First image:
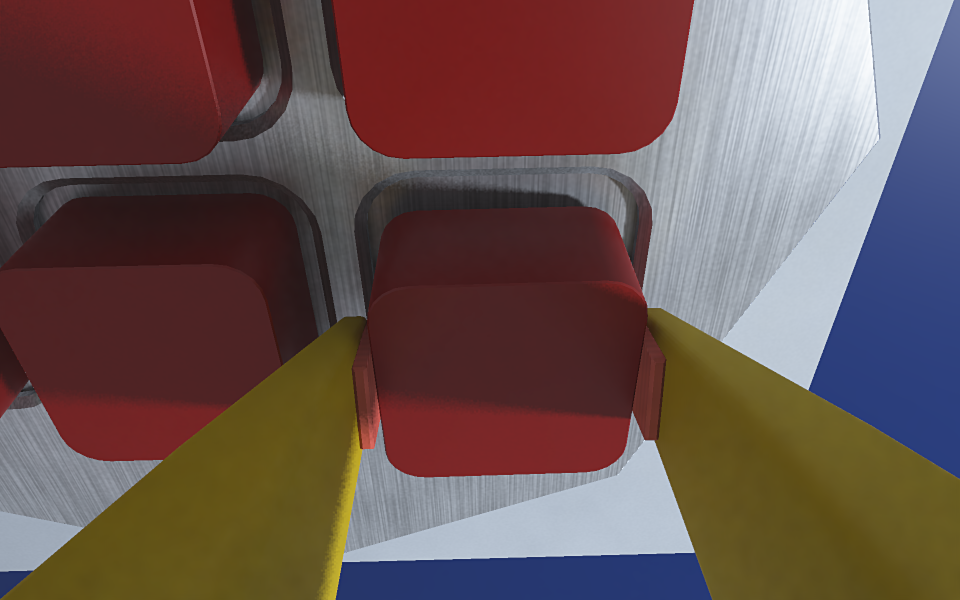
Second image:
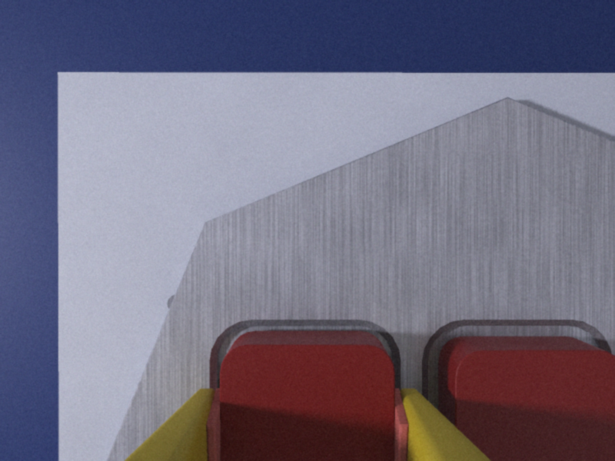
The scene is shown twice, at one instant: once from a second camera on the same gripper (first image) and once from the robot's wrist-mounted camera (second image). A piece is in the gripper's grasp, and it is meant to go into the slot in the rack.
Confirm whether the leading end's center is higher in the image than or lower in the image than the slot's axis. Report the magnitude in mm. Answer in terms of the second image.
higher, 2.0 mm
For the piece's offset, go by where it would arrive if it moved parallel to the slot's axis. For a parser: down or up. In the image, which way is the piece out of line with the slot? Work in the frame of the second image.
up
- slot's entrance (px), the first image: (503, 296)
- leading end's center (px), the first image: (499, 306)
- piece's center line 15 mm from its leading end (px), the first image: (504, 361)
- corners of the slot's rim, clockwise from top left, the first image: (358, 182), (648, 176), (617, 387), (386, 393)
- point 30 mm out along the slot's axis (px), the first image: (513, 418)
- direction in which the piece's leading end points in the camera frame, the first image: [-0.03, -0.59, 0.81]
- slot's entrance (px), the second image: (305, 415)
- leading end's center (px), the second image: (307, 407)
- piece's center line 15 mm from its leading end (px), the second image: (307, 423)
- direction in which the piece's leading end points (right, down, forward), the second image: [0.00, -0.01, 1.00]
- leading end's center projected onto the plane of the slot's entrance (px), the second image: (307, 407)
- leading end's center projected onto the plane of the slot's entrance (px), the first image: (499, 305)
